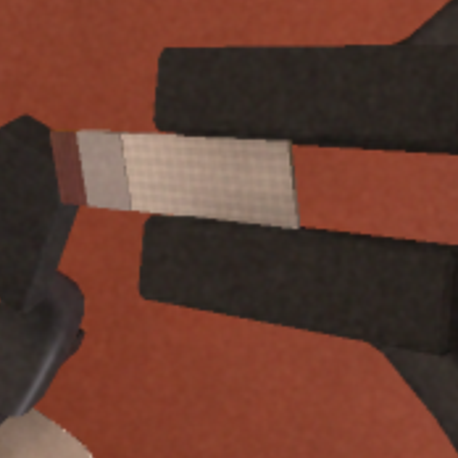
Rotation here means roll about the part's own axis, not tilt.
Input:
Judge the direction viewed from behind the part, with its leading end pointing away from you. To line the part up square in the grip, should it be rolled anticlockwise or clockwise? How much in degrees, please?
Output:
Clockwise, 19.9°
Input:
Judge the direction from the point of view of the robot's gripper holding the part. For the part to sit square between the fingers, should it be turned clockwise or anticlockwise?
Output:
Clockwise
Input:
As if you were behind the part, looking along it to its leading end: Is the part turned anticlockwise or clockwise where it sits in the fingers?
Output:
Anticlockwise
